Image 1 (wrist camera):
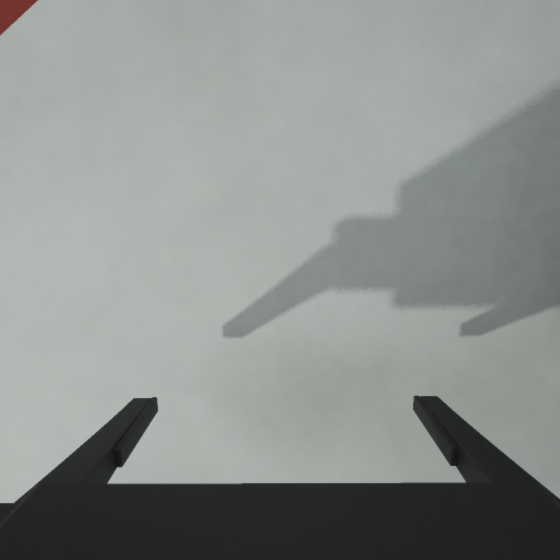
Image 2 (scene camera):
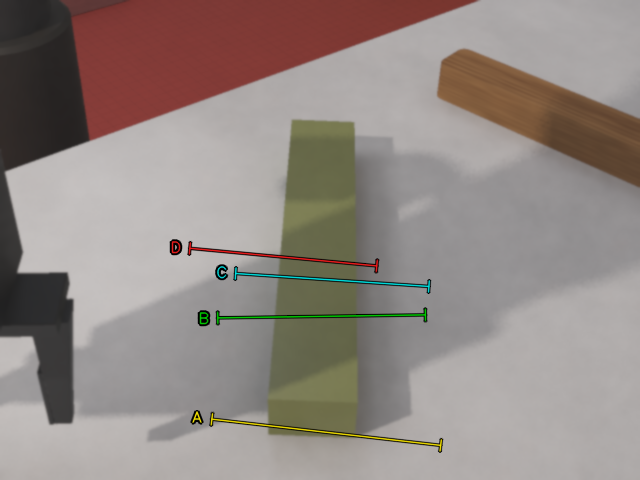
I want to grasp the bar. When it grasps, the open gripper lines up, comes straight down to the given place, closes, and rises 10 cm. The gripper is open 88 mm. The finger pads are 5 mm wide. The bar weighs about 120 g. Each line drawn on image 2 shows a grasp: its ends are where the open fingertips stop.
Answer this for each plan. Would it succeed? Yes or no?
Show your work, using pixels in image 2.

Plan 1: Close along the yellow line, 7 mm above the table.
Open fingertips: (211, 419) and (440, 445)
Way in: clear.
The fingers overlap it by 14 mm from their tips.
They only catch its edge, so the first finger pushes it aside.
Answer: No
